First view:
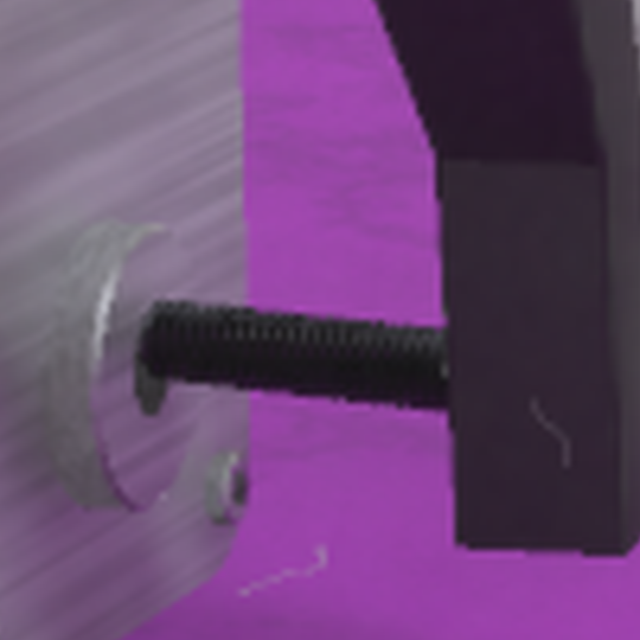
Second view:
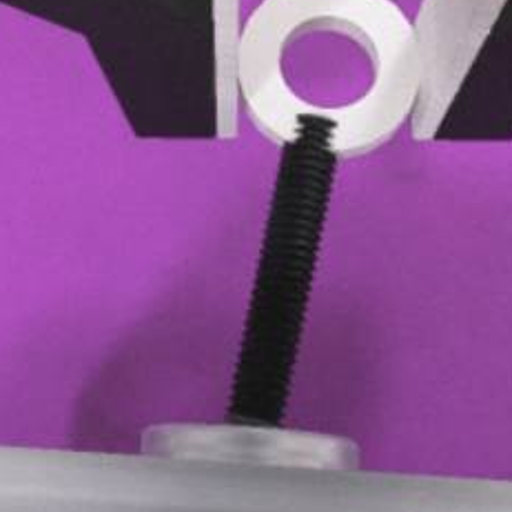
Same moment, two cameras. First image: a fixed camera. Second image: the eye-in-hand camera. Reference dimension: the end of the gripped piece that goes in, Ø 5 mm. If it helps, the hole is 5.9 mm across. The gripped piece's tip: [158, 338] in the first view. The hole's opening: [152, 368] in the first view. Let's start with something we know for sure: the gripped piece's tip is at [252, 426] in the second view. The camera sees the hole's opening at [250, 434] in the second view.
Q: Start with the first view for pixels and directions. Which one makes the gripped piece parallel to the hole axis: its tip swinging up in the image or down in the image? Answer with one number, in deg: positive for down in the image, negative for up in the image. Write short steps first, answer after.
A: Tip at [158, 338]
10 mm back along its center line: [304, 355]
If it were straight, that would be at [316, 348]
The difference has a component of 7.4 px down in the image
At about 17.1 px/mm, that's 7.4 / 17.1 = 0.4 mm
Its tail end leans asin(0.4 / 10) = 2° that way, so its tip points up in the image
Answer: 2
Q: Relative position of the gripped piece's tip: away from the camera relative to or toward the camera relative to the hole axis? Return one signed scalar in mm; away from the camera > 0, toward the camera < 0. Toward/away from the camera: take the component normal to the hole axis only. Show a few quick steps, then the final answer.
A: The first view: tip at [158, 338], hole at [152, 368]
The second view: tip at [252, 426], hole at [250, 434]
Let g be the gap along the axis, d the offset away from the first view's camera, and s the offset downward in the first view
s ≈ -1.8 mm
In the first view it looks 0.2 mm out along the axis: 0.93 g + 0.38 d = 0.2
In the second view it looks 0.1 mm across the axis (right is positive): -0.97 d + 0.26 s = 0.1
Solving: g = 0.5 mm, d = -0.6 mm
Answer: -0.6
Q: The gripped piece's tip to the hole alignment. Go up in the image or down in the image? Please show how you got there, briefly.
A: Tip at [158, 338], hole at [152, 368]
Gap along the axis ≈ 0.5 mm
Pushed straight in, it lands at [150, 338]
Its miss has a component of 29.7 px up in the image
Scale that way ≈ 16.85 px/mm
Offset = 29.7 / 16.85 = 1.8 mm
Answer: down
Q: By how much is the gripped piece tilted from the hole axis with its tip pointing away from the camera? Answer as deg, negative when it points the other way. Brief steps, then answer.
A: If it were straight, the gripped piece would be seen about 68° from end-on
It's seen about 59° from end-on
Its tail end leans 68 - 59 = 9° toward the camera, so its tip points away from the camera
Answer: 9
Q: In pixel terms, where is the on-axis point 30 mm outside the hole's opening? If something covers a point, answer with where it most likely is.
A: [636, 398]
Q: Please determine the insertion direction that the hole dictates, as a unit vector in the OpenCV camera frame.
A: [-0.90, -0.07, 0.42]
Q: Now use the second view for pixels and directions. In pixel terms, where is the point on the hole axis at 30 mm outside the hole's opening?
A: [270, 81]
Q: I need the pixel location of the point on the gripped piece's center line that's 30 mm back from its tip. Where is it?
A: [326, 75]
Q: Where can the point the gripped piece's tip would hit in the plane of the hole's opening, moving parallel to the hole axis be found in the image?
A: [252, 433]
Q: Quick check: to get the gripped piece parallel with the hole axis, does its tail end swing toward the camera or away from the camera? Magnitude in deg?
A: 0°
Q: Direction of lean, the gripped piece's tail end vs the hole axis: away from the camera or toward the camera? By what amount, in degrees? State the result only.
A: 0°
